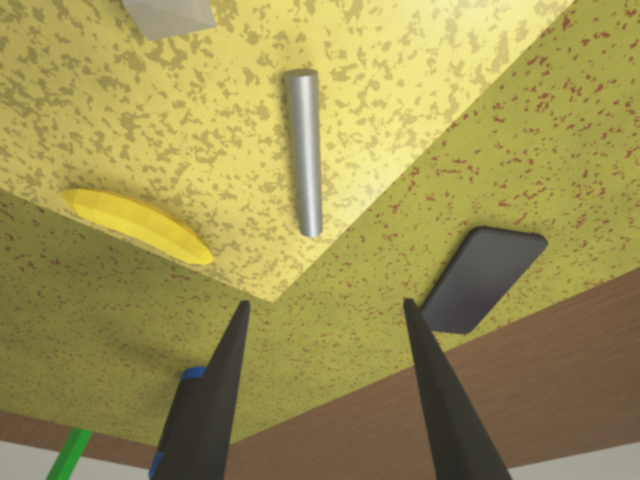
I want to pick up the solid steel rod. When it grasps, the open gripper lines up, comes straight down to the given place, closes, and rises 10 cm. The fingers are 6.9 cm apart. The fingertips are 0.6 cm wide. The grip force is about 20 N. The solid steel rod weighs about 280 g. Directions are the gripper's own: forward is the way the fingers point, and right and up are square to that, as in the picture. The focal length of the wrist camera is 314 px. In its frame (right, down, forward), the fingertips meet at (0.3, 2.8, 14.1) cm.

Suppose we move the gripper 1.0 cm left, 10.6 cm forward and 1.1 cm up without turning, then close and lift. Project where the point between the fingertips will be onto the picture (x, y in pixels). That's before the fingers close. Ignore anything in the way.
(309, 167)

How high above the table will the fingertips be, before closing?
1.9 cm

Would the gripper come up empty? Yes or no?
Yes
